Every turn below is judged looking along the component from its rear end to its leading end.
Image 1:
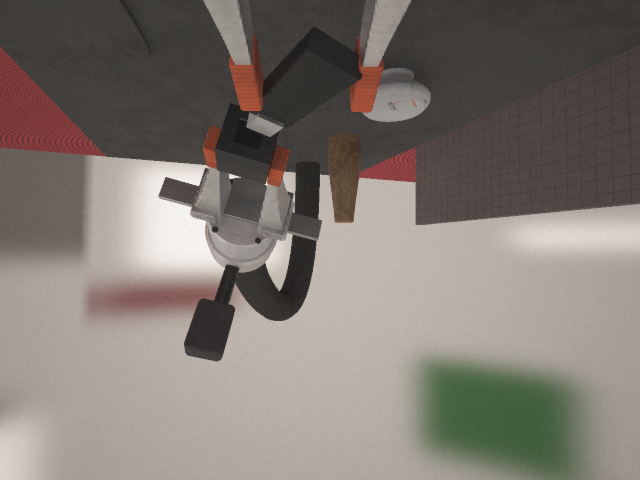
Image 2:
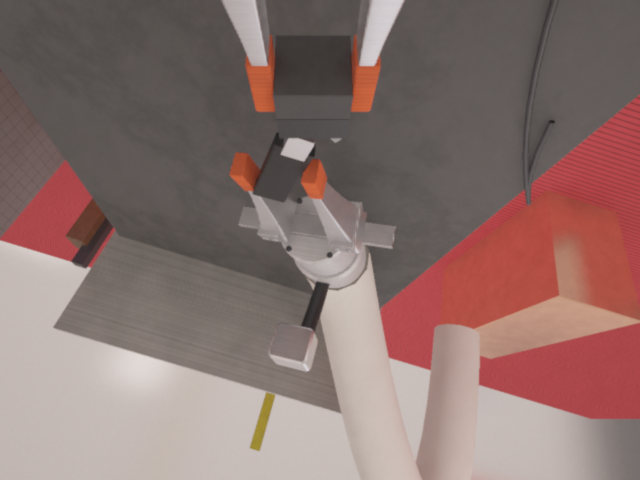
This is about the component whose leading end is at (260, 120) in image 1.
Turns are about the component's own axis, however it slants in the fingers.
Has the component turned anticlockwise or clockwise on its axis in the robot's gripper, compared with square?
clockwise
